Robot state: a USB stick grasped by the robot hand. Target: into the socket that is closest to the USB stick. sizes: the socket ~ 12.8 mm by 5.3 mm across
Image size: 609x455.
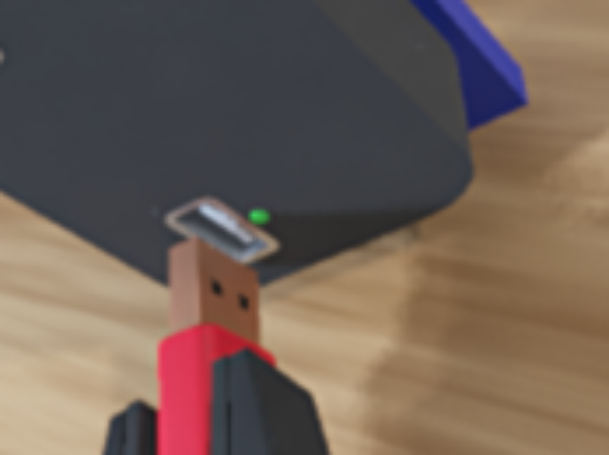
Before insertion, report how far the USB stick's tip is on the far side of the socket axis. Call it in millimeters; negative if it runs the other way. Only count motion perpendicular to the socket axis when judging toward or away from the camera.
3

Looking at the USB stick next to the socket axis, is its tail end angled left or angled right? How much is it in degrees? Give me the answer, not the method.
1 degree left

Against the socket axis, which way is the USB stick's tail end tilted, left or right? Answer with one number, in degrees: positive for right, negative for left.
-1

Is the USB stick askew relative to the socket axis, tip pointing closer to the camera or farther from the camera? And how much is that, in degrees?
2 degrees closer
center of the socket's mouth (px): (222, 232)
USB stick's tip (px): (214, 259)
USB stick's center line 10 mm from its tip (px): (216, 333)
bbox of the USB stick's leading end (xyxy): [167, 234, 258, 282]
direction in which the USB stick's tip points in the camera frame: [-0.03, -0.92, 0.39]
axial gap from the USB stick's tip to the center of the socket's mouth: 2 mm
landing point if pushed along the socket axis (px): (213, 245)
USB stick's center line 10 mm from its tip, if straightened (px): (217, 332)
